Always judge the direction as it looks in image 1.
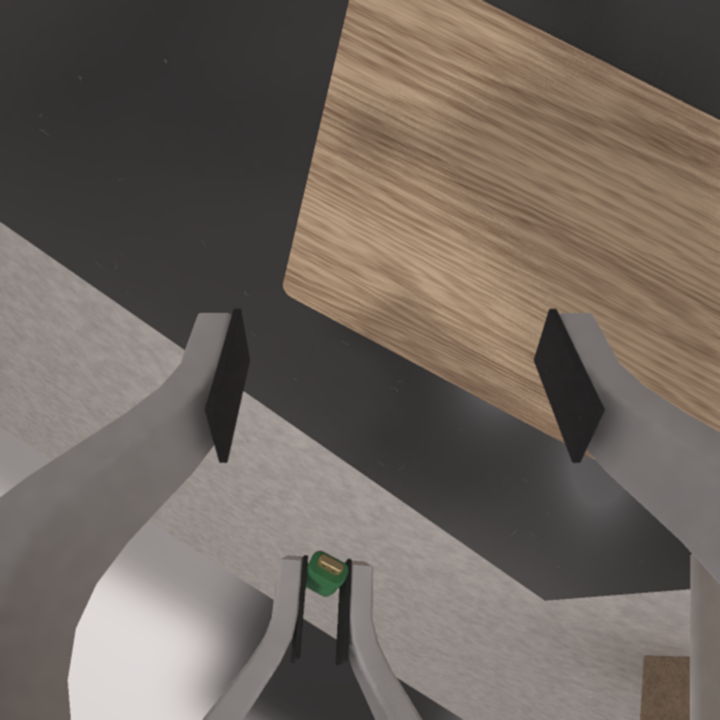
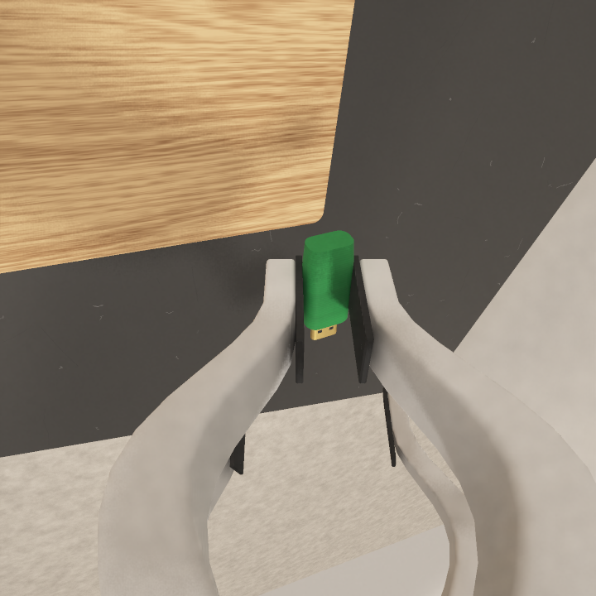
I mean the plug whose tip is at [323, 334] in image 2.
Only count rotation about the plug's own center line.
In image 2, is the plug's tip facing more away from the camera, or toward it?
away
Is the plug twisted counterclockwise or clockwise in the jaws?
clockwise
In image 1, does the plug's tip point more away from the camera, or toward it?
toward
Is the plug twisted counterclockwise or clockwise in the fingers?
clockwise
